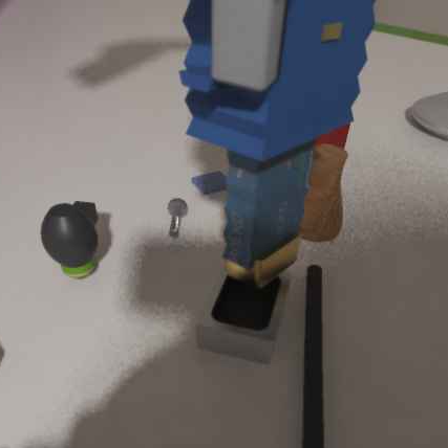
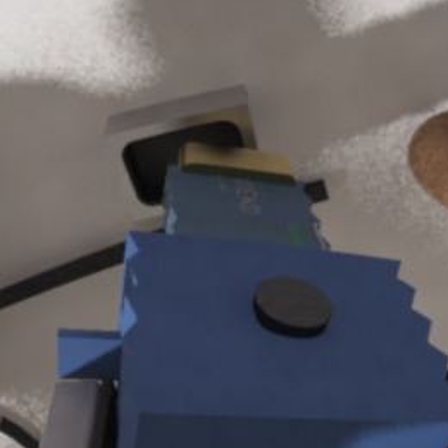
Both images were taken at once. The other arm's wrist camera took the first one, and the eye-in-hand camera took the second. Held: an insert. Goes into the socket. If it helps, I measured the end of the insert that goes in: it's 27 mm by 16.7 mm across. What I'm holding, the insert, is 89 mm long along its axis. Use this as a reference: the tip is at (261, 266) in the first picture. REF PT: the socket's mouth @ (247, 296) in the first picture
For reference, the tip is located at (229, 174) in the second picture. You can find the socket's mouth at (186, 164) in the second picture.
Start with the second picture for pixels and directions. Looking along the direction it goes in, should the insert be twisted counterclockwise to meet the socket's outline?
Yes.
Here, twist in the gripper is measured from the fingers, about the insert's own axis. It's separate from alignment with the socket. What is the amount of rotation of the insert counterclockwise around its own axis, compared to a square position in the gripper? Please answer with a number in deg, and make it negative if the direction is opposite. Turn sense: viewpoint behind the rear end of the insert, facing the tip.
-15
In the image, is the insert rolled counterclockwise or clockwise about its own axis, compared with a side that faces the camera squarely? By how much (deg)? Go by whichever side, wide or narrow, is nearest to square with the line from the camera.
Clockwise, 22°
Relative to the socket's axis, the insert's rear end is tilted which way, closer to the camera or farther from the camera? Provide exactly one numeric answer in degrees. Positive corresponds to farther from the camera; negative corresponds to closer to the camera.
-3
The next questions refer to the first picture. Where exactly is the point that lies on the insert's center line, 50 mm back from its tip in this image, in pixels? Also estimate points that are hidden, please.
(276, 128)
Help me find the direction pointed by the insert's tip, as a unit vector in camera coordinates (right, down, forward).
[-0.07, 0.75, 0.65]
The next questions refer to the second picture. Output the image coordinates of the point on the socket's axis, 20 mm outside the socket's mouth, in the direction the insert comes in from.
(183, 206)
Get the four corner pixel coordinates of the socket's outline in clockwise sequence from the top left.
(121, 147), (234, 120), (249, 183), (143, 206)
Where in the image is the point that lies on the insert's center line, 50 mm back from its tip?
(256, 299)
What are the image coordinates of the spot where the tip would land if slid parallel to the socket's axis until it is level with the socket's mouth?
(229, 162)
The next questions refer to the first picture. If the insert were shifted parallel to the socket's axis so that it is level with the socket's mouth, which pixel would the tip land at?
(259, 278)
